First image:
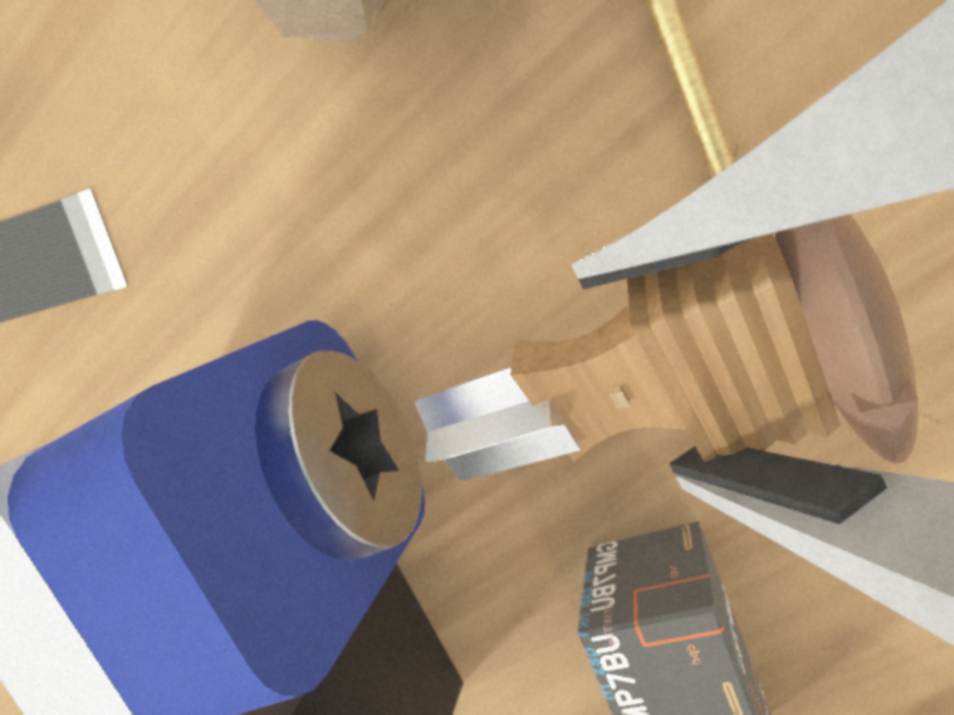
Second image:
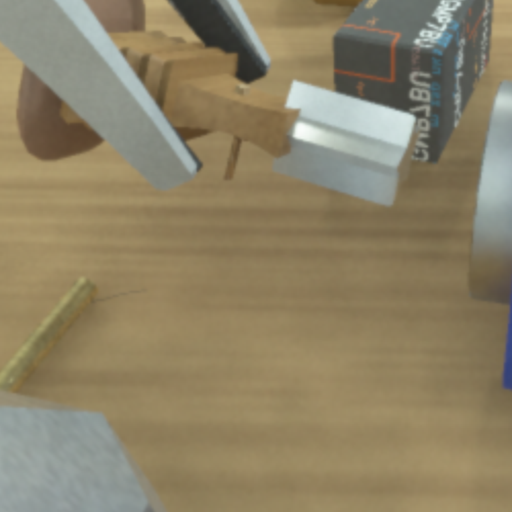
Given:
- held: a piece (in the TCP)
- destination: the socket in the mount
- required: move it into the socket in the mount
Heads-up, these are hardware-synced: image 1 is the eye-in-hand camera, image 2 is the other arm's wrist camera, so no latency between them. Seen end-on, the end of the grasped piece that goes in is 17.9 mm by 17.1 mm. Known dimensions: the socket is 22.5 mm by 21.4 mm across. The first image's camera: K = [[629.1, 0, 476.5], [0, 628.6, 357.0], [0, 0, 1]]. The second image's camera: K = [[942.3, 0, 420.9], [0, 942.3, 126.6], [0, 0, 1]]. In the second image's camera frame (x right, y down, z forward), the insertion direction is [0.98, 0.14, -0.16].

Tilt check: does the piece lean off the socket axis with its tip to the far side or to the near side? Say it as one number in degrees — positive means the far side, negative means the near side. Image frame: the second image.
1
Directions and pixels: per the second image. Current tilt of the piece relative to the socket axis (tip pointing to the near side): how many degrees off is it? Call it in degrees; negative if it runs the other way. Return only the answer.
-1
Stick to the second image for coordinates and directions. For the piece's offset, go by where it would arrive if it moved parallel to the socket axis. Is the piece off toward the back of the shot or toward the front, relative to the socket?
Toward the back
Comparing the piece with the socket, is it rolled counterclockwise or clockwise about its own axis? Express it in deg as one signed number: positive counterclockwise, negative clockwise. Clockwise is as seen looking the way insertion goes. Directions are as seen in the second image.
26
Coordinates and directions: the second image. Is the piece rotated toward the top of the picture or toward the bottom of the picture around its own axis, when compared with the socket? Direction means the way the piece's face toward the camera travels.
Up
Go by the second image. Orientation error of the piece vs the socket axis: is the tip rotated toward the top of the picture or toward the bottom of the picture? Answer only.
Down
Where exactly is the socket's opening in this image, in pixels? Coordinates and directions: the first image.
(364, 444)
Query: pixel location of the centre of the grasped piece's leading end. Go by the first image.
(442, 434)
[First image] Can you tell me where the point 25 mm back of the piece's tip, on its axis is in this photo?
(564, 396)
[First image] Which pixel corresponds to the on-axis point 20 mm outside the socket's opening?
(451, 405)
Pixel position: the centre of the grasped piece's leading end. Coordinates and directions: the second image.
(406, 159)
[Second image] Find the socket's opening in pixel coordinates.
(487, 188)
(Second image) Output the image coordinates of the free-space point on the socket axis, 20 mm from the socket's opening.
(381, 173)
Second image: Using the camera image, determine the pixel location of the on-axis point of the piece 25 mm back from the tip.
(283, 123)
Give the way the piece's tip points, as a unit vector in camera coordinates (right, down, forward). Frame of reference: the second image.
[0.95, 0.28, -0.14]
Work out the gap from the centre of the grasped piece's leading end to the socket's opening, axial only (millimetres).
16.1
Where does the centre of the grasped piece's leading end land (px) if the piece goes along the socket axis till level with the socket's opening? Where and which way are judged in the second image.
(491, 171)
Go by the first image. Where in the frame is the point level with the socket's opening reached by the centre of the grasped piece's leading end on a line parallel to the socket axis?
(372, 464)
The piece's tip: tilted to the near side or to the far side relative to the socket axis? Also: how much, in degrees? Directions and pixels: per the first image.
6 deg to the far side
